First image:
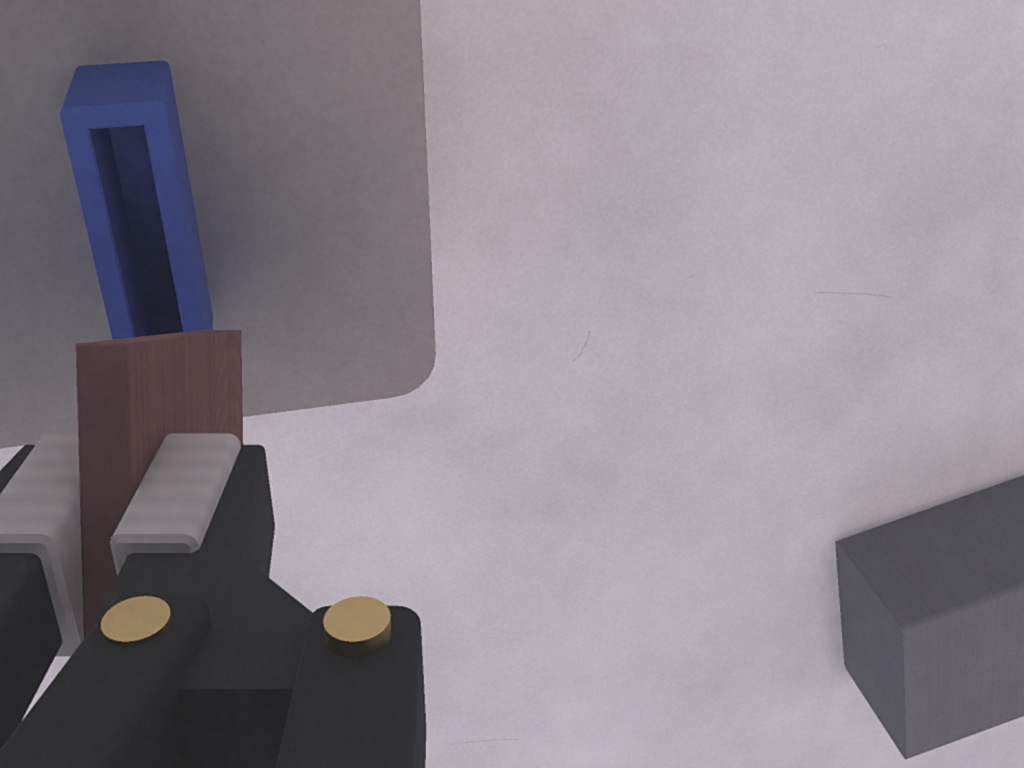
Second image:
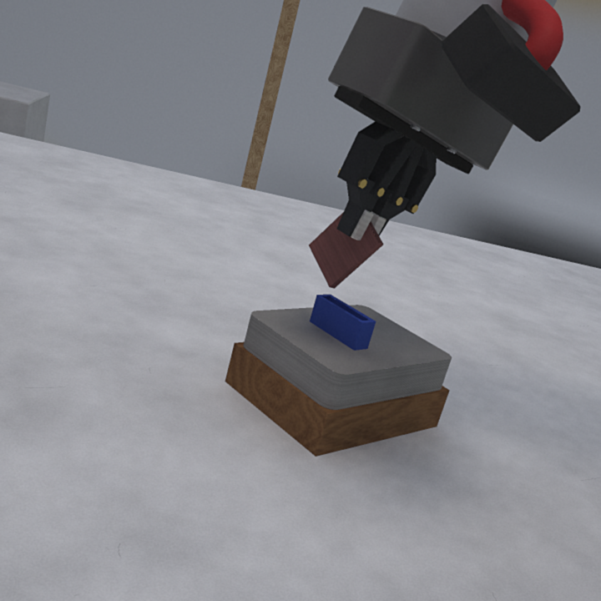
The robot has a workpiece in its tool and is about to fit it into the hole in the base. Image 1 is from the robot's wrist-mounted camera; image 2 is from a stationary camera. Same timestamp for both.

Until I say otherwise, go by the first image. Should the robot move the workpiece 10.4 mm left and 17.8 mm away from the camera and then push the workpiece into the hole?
No. That move goes the wrong way. Tilt the workpiece's tail end 17 degrees right and 27 degrees away from the camera, pivoting on its leading end. Turn it 3 degrees counterclockwise, as seen from its tail end. Shift the workpiece 10.4 mm left and 17.8 mm toward the camera. Then slide it straight in.
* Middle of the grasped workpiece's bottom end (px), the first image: (225, 457)
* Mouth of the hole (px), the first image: (142, 255)
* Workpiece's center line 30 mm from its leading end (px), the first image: (137, 507)
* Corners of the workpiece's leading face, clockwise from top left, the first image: (205, 329), (241, 329), (246, 582), (210, 582)
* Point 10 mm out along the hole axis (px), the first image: (138, 294)
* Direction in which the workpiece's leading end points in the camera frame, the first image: [0.00, -0.07, 1.00]
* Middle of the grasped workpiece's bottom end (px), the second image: (321, 266)
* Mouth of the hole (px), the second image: (345, 307)
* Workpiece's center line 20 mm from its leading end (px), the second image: (346, 243)
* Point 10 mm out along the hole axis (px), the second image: (350, 290)
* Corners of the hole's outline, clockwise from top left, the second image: (322, 296), (330, 296), (369, 319), (362, 320)
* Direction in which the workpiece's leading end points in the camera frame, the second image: [-0.66, 0.60, 0.45]
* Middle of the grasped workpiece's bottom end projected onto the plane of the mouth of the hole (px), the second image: (313, 294)
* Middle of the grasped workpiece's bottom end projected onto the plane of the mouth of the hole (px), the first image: (224, 384)

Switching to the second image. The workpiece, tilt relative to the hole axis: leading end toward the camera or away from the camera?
Away

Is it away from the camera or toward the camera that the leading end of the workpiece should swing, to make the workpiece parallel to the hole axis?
Toward
